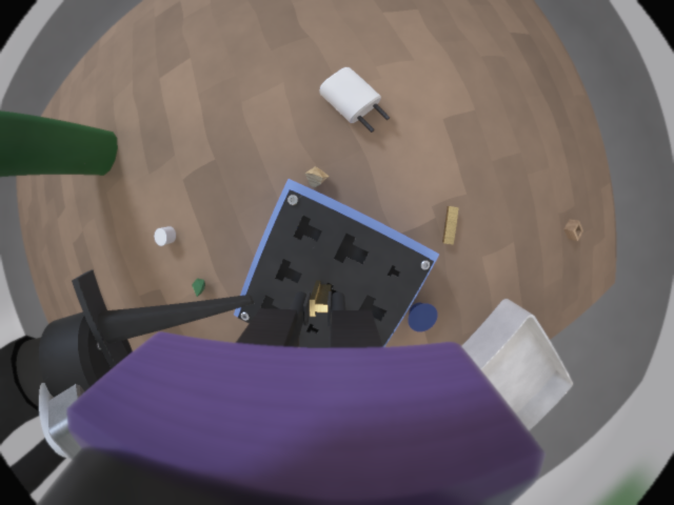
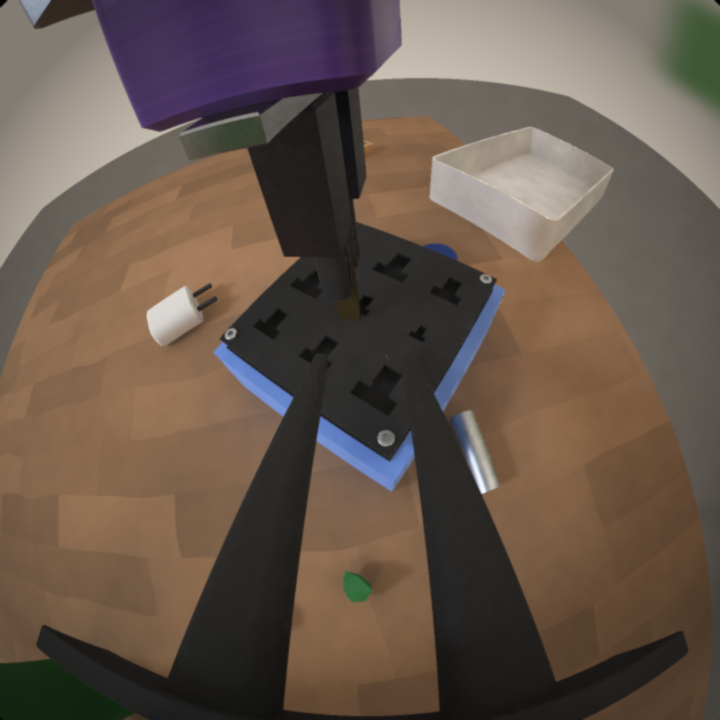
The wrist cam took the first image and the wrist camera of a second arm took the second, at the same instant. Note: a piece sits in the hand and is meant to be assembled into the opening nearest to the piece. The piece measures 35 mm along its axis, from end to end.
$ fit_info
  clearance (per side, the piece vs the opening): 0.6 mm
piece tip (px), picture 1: (323, 287)
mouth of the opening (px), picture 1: (331, 293)
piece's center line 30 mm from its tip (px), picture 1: (319, 304)
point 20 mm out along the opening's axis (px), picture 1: (331, 304)
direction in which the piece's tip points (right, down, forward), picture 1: [0.03, -0.20, 0.98]
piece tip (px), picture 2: (351, 311)
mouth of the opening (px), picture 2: (362, 303)
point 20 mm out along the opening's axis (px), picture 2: (359, 276)
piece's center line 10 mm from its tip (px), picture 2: (349, 299)
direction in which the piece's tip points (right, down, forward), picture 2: [0.07, 0.45, 0.89]
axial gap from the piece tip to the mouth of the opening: 0.3 mm
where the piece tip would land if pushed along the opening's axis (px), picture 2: (351, 311)
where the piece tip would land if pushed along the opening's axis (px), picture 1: (323, 287)

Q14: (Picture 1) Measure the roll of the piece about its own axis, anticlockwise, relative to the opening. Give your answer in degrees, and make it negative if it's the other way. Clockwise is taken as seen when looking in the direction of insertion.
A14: +26

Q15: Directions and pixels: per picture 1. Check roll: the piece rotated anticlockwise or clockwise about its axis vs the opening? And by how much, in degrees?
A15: anticlockwise, 26°

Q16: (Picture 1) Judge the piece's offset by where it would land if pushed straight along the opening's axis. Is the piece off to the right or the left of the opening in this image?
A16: The left

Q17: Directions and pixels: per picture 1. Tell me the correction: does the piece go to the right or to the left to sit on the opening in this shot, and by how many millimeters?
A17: To the right, 6.2 millimeters

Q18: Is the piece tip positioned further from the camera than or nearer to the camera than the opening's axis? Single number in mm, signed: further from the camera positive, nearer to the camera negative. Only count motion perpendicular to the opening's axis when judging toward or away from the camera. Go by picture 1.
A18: -3.9
